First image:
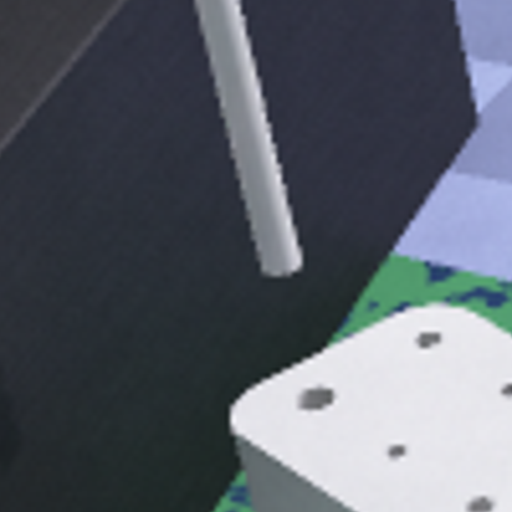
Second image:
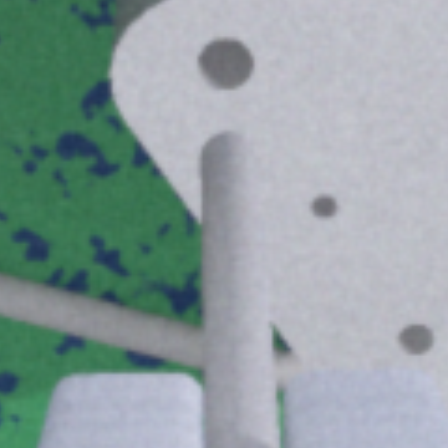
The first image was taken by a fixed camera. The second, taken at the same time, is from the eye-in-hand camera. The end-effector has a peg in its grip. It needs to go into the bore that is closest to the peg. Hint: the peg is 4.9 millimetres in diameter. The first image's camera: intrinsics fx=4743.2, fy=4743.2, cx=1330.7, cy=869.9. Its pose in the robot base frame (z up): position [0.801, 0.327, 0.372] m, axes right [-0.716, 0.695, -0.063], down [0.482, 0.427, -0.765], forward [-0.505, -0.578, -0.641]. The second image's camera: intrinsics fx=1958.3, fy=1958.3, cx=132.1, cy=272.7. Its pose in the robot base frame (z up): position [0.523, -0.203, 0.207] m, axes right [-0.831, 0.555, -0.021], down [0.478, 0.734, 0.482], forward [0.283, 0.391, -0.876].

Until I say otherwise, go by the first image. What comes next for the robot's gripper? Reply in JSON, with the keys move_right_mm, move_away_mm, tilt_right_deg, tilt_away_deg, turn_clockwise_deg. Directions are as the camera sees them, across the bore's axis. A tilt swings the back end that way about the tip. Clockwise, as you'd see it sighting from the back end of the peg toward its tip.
{"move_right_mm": 0.1, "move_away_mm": 0.0, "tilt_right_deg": 0, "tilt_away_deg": 0, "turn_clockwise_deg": 0}
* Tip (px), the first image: (281, 264)
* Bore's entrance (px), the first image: (314, 399)
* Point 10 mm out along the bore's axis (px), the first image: (298, 333)
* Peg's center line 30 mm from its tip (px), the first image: (230, 56)
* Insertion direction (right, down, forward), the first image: [0.06, 0.76, 0.64]
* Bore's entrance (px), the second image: (225, 64)
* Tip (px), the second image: (229, 157)
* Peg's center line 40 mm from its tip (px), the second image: (241, 418)
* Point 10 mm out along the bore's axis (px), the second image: (227, 107)
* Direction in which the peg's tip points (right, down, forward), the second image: [0.02, -0.49, 0.87]
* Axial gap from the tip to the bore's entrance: 20.4 mm
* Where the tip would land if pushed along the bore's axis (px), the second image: (224, 64)
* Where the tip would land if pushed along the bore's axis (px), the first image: (314, 399)
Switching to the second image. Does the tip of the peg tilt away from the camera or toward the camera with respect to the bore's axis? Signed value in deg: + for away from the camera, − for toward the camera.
0
